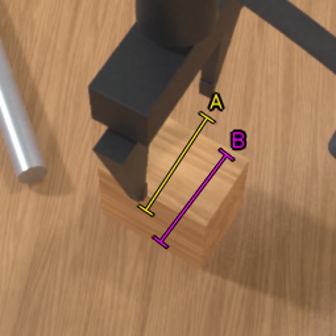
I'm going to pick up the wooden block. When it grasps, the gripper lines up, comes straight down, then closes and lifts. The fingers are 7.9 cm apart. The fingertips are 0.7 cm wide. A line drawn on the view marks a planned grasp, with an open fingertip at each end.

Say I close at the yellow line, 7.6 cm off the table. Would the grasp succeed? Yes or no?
No
